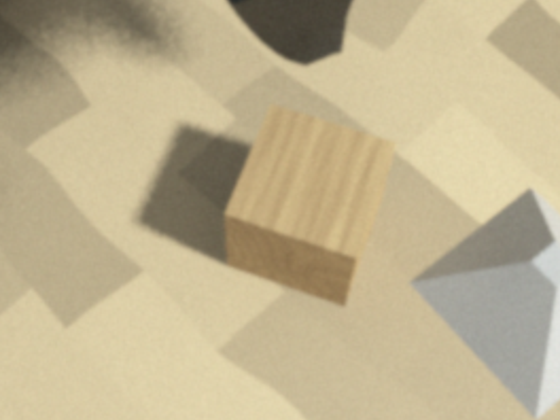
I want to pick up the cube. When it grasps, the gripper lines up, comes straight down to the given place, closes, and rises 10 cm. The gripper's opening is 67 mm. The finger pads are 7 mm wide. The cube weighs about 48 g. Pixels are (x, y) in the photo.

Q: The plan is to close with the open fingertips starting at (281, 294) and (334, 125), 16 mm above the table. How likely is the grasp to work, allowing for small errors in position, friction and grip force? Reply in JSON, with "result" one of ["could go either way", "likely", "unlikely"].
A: {"result": "likely"}
